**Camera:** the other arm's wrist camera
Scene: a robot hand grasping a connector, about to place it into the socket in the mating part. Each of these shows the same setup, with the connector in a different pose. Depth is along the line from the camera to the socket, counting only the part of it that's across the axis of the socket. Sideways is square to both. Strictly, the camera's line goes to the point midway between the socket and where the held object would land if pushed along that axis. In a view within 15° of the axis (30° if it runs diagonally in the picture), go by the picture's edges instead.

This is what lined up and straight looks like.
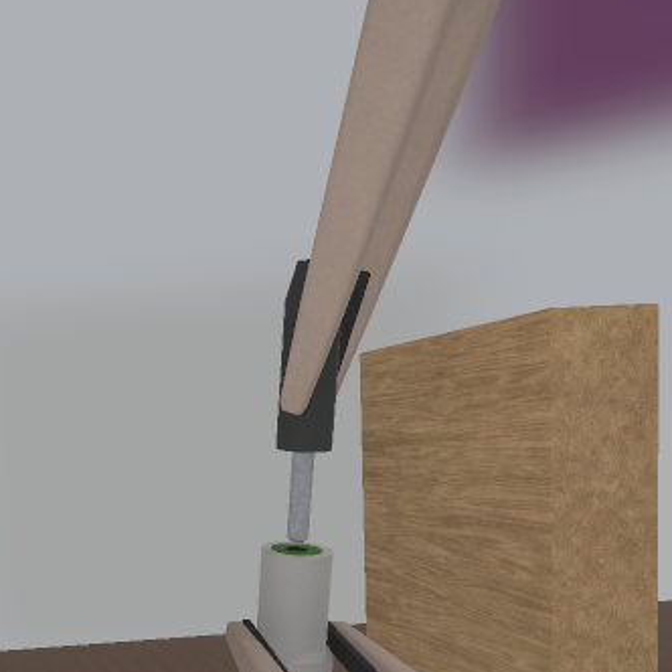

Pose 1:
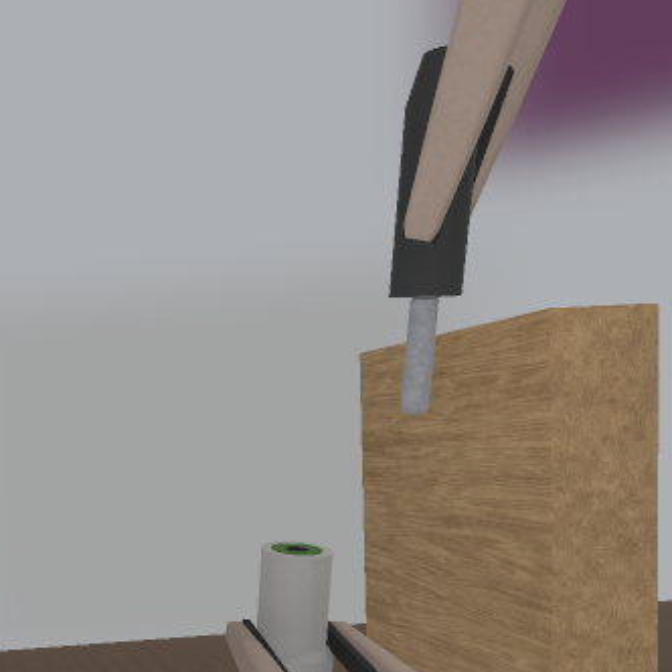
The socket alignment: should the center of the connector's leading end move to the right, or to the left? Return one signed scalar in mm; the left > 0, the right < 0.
17.1
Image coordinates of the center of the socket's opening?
(296, 549)
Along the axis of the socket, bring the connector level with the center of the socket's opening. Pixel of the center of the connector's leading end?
(397, 585)

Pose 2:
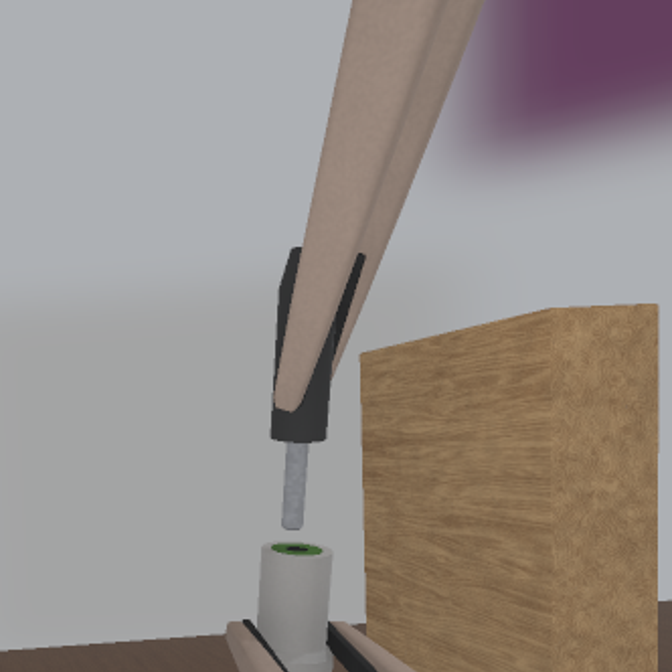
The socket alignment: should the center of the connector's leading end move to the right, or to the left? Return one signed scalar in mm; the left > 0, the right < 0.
-1.1
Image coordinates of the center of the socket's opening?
(296, 549)
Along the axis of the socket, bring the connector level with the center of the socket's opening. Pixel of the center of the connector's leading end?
(290, 548)

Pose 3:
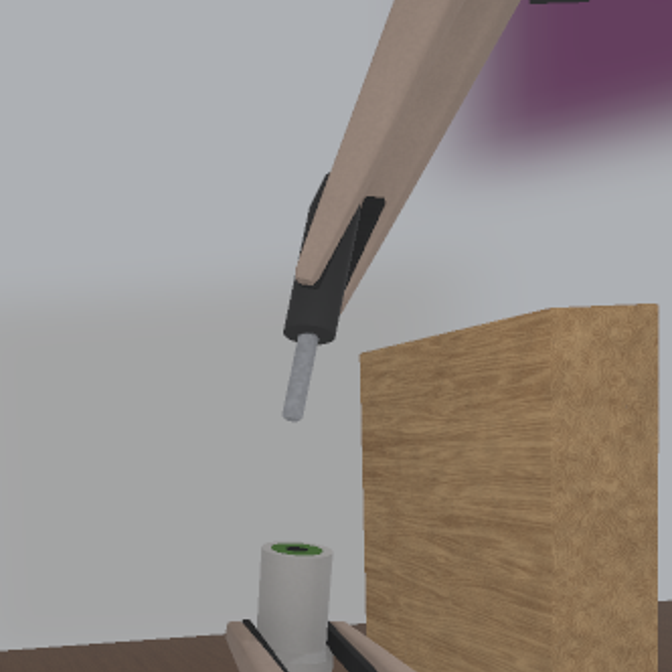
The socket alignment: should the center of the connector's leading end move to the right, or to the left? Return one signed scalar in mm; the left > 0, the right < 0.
-2.6
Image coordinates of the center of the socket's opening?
(296, 549)
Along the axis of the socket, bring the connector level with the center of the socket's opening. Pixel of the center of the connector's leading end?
(283, 538)
